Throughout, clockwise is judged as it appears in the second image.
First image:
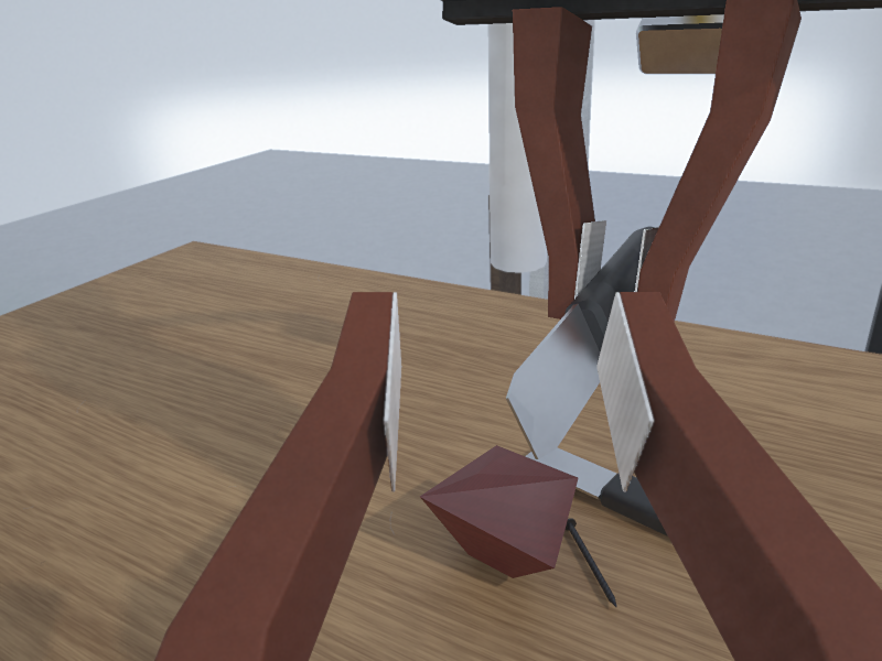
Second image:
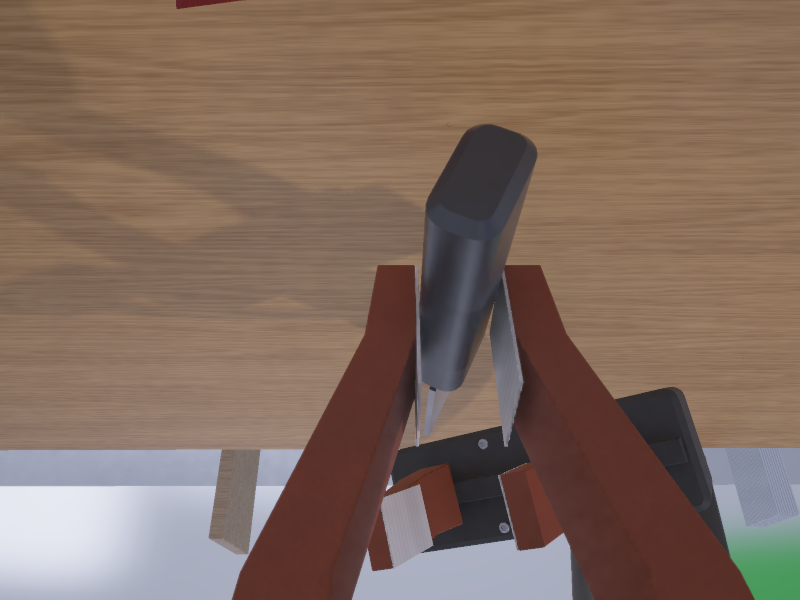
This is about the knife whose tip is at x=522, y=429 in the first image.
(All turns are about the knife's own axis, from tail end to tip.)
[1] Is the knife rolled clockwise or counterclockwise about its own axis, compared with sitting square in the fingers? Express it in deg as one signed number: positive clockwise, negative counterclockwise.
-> 25

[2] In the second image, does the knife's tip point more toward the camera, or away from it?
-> Away

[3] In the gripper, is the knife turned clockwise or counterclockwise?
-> Clockwise
